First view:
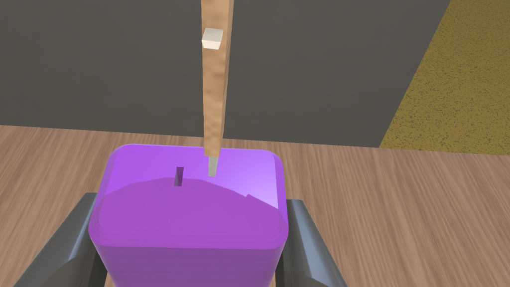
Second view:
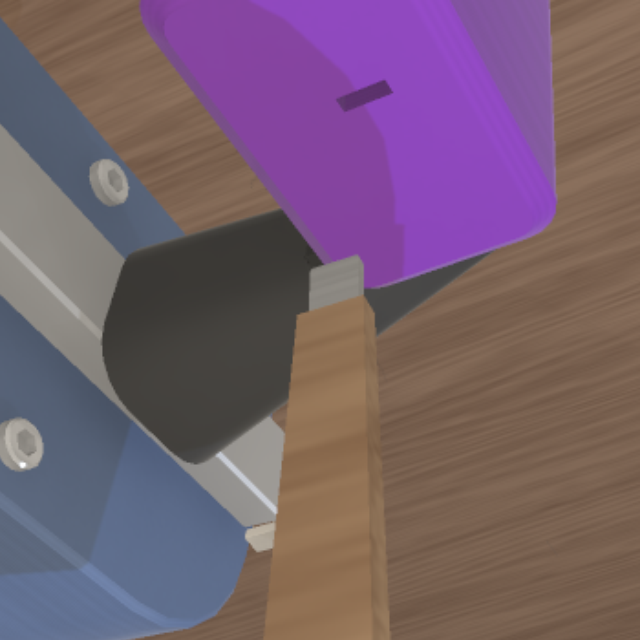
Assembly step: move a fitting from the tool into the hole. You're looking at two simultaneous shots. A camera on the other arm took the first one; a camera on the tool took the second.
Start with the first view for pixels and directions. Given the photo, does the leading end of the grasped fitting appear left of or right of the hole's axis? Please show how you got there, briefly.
Tip at x=213, y=166, hole at x=179, y=176
Gap along the axis ≈ 9.8 mm
Pushed straight in, it lands at x=212, y=202
Its miss has a component of 32.6 px right
Scale that way ≈ 5.95 px/mm
Offset = 32.6 / 5.95 = 5.5 mm
=> Right
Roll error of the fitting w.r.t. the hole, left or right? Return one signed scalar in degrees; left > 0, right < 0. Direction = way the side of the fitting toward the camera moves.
5
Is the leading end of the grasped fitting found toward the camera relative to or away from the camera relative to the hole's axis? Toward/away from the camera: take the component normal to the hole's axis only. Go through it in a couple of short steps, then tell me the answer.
The first view: tip at x=213, y=166, hole at x=179, y=176
The second view: tip at x=337, y=266, hole at x=364, y=96
Let g be the gap along the axis, d the offset away from the first view's camera, and s the offset to the right in the first view
s ≈ 5.5 mm
In the first view it looks 0.8 mm out along the axis: 0.58 g + 0.81 d - 0.06 s = 0.8
In the second view it looks 12.1 mm out along the axis: 0.6 g - 0.52 d + 0.61 s = 12.1
Solving: g = 9.7 mm, d = -5.6 mm
=> Toward
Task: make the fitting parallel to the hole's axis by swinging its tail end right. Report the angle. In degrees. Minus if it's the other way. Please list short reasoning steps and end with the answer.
Tip at x=213, y=166
20 mm back along its center line: x=217, y=46
If it were straight, that would be at x=216, y=53
The difference has a component of 1.6 px right
At about 9.34 px/mm, that's 1.6 / 9.34 = 0.2 mm
Its tail end leans asin(0.2 / 20) = 1° that way, so its tip points left
=> -1
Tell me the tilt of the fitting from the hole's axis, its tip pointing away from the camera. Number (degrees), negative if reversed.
-3
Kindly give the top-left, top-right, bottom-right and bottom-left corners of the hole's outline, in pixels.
x=176, y=166, x=183, y=167, x=181, y=186, x=173, y=186
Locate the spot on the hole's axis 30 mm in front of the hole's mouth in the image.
x=164, y=21
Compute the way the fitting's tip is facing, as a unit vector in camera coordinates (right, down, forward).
[-0.11, 0.70, 0.71]
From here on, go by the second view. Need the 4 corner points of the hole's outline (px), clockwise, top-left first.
x=335, y=99, x=384, y=79, x=393, y=92, x=344, y=112
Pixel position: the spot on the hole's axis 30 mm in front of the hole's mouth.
x=333, y=406
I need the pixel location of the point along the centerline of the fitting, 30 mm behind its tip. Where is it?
x=327, y=605
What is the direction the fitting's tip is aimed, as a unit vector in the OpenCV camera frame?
[-0.07, -0.79, 0.61]
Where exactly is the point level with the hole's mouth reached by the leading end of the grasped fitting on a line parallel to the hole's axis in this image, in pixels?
x=346, y=178
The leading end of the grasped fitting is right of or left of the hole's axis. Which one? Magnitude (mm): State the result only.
Left, 0.7 mm
